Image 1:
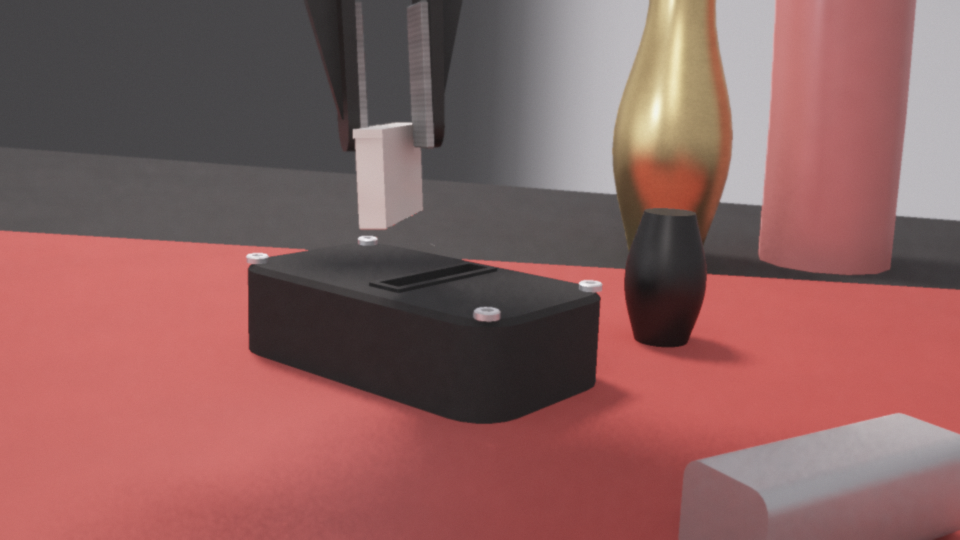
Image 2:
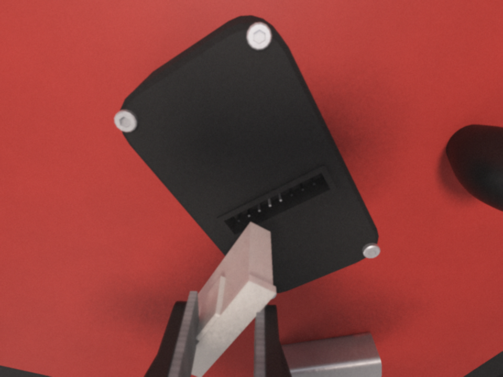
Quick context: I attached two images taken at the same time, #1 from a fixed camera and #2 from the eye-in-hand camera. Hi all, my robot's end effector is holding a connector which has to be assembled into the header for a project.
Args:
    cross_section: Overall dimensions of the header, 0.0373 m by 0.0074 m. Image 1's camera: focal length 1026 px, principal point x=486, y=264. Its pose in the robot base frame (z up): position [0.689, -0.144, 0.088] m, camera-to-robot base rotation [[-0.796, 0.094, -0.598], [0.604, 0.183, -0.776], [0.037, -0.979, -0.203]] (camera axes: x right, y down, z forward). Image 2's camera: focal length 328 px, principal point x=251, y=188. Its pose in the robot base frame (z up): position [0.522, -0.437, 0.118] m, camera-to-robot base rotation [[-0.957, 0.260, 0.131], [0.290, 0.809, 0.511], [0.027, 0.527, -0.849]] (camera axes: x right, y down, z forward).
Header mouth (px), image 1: x=435, y=274
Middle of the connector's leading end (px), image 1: x=393, y=219
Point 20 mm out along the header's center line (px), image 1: x=437, y=203
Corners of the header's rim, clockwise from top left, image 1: x=378, y=282, x=469, y=263, x=488, y=267, x=398, y=286
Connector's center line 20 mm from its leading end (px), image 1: x=390, y=141
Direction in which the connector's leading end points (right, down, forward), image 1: [0.02, 0.98, 0.17]
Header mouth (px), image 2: x=275, y=205
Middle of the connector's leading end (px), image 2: x=229, y=267
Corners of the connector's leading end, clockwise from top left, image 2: x=250, y=221, x=270, y=231, x=212, y=306, x=194, y=298
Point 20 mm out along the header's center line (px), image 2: x=281, y=245
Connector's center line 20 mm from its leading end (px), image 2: x=223, y=320
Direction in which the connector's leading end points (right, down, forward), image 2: [0.02, -0.48, 0.87]
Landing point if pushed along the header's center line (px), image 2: x=231, y=231
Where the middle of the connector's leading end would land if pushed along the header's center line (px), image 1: x=391, y=285

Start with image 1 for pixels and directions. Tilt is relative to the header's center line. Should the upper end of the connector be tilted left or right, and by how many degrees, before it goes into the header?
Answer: Right, 3 degrees

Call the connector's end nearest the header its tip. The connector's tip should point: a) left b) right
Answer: a

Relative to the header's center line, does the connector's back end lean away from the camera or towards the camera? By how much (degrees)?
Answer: Away, 2 degrees

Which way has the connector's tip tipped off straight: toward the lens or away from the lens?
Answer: Toward the lens, by 2°.

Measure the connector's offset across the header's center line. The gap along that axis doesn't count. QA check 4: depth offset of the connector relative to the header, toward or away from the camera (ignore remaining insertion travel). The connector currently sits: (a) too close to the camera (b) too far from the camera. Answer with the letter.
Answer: a

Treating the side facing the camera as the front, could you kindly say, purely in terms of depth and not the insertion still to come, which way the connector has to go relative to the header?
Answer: Toward the back

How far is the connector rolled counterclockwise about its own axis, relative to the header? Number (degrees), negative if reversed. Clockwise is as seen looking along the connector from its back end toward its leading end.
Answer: 29

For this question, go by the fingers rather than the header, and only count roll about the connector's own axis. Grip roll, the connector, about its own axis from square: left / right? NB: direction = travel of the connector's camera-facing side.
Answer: Left

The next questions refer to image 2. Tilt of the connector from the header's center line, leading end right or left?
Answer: Right

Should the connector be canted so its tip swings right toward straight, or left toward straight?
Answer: Left
